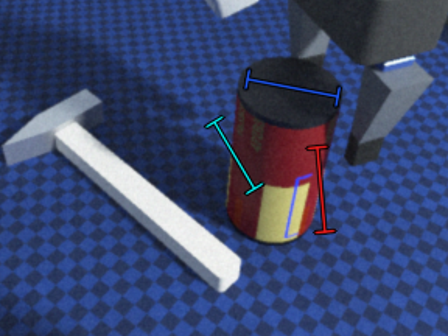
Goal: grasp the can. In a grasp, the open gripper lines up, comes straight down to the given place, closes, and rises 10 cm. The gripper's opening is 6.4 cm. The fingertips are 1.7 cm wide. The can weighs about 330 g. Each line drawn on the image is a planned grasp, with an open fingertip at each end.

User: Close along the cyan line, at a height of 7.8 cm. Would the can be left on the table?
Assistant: Yes.
